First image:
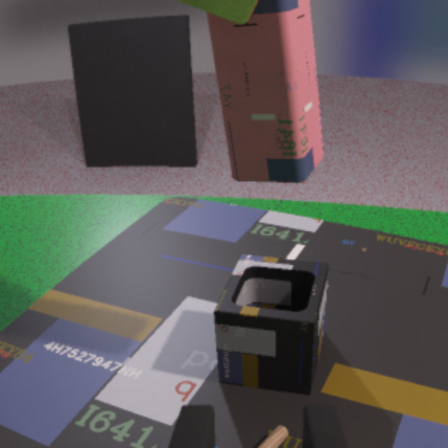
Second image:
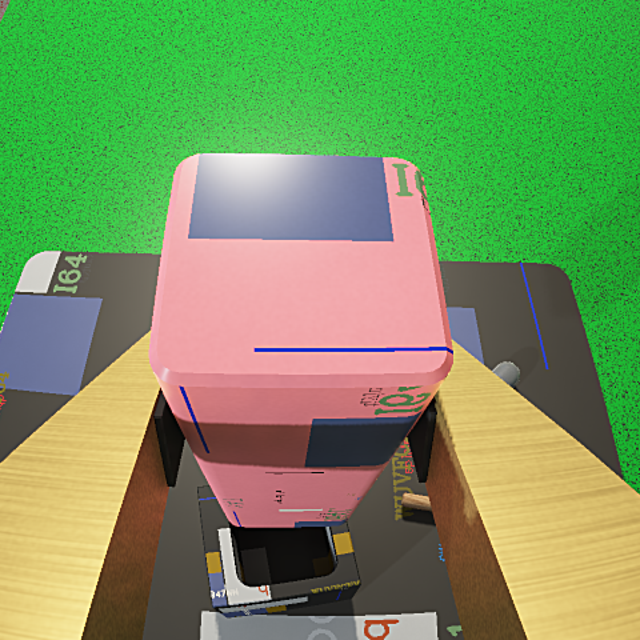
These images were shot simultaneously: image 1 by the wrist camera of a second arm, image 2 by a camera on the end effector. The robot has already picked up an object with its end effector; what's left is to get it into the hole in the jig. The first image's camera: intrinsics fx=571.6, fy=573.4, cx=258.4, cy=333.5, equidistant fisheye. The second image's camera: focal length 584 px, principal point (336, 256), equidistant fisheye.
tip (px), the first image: (279, 168)
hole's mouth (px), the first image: (274, 287)
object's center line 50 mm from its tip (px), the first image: (267, 67)
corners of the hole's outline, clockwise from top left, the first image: (246, 264), (316, 272), (306, 313), (228, 304)
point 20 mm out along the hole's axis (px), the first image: (274, 256)
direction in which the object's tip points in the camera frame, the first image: [0.12, 0.79, 0.60]
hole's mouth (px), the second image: (281, 534)
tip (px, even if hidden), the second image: (287, 469)
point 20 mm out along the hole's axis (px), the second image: (279, 523)
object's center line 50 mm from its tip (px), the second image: (290, 418)
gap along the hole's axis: 72 mm
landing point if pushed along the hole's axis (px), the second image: (291, 525)
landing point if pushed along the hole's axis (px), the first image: (278, 292)
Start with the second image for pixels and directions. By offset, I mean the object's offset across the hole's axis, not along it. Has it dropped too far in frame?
No
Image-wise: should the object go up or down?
Down
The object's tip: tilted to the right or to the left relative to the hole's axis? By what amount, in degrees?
left, 2°
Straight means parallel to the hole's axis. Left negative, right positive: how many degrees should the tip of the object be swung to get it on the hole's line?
2°
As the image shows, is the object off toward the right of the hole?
Yes
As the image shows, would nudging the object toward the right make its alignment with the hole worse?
Yes
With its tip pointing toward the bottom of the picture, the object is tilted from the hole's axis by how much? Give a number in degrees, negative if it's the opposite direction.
-6
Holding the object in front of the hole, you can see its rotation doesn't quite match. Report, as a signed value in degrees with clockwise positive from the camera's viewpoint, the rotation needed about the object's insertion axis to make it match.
-8 degrees
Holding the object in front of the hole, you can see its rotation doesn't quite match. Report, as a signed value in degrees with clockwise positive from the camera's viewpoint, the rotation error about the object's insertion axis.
+8 degrees
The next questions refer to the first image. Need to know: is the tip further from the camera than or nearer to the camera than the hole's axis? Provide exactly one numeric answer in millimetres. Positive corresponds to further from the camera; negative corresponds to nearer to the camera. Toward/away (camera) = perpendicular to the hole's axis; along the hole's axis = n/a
-5
